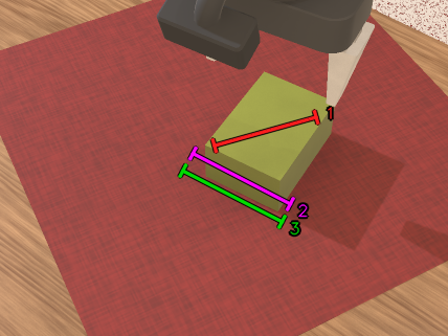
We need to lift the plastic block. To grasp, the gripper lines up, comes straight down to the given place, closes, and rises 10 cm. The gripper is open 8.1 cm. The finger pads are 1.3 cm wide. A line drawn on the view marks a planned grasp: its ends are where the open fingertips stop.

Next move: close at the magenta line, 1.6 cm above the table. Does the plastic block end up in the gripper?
Yes.
